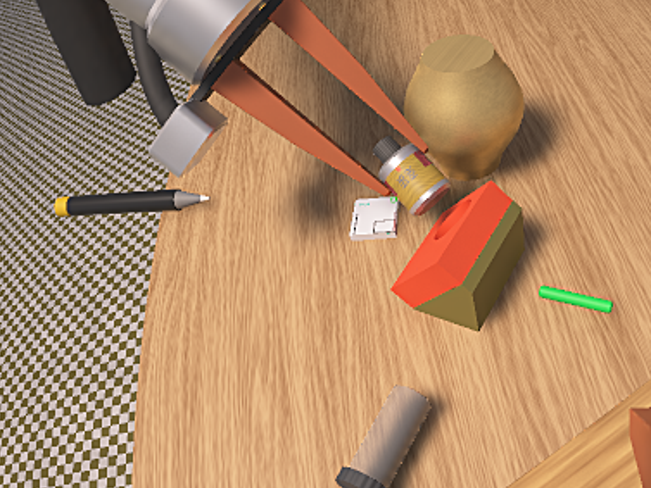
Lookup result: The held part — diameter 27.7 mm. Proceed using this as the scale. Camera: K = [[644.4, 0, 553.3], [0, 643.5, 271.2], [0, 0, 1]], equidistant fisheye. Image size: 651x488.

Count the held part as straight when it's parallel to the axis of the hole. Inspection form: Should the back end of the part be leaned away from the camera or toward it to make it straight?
The back end should be leaned 17° toward the camera.

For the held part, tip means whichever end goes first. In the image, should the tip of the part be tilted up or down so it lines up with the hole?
up

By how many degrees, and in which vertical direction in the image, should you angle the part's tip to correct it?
5° up
